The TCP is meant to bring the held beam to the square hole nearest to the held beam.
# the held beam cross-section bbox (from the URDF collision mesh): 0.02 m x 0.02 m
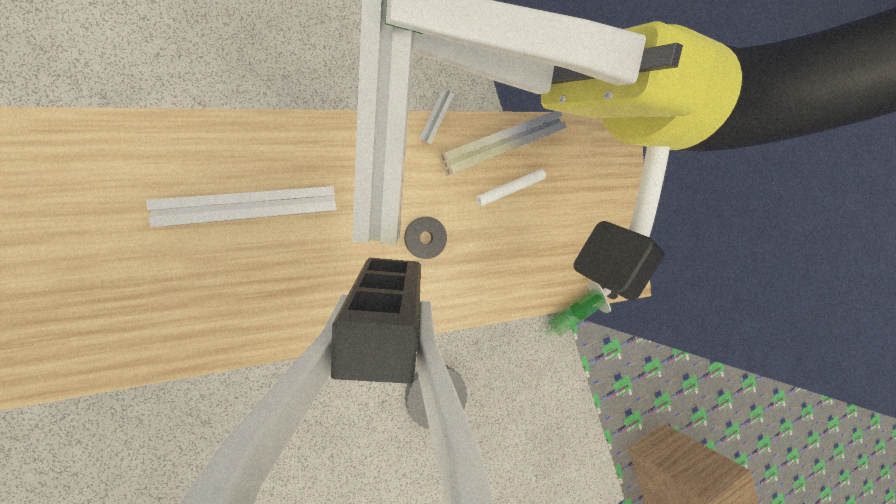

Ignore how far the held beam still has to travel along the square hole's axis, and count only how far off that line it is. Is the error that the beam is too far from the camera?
Yes

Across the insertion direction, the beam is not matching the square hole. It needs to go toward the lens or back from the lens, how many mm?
Toward the lens, 6 mm.

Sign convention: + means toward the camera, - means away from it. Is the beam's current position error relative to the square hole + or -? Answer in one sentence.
The error is -.

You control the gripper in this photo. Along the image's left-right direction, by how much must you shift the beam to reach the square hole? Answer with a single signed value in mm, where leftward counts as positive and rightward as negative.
-4 mm

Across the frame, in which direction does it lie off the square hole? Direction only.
left
